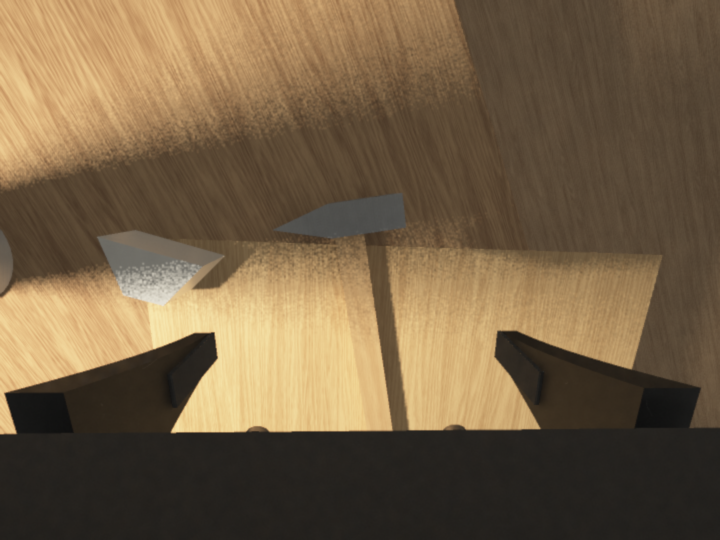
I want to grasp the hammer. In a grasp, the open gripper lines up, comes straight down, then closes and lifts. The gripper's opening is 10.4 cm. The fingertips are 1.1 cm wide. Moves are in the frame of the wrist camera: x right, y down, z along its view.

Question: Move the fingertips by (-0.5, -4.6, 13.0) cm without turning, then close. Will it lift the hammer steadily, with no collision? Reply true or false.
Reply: true

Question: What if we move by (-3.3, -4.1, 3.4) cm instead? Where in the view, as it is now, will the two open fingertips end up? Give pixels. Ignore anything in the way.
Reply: (179, 243) and (395, 243)

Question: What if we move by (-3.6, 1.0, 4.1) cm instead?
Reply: (182, 346) and (389, 344)
